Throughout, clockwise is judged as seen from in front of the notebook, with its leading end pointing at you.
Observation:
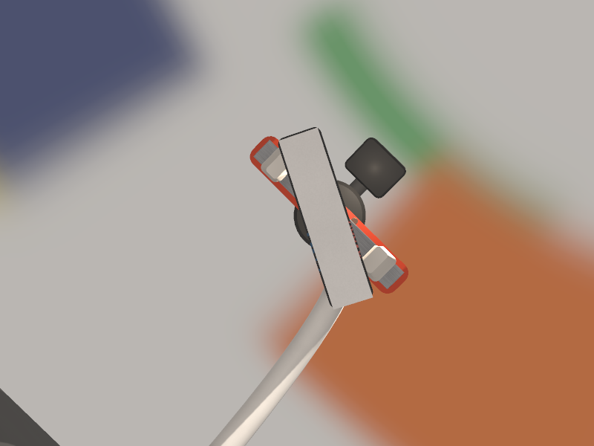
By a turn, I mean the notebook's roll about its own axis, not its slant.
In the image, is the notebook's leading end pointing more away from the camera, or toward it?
Toward
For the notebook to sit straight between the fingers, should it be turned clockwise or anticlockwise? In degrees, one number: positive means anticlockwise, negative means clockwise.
27.2
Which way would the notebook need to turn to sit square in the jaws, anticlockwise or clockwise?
Anticlockwise
